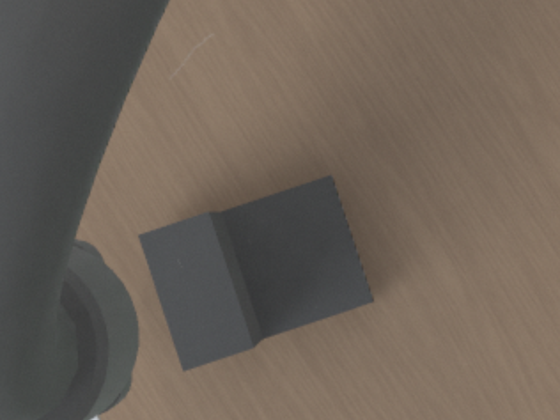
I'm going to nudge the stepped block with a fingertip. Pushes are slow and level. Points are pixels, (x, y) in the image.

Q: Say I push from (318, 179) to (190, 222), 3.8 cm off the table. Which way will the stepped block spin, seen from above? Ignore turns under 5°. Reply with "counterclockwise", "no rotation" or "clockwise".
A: counterclockwise
